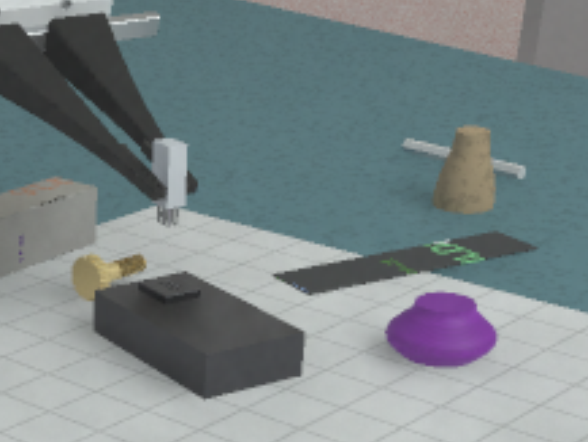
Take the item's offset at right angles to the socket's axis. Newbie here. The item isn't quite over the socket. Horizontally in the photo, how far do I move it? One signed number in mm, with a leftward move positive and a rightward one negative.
-1.7 mm
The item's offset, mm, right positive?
-1.7 mm
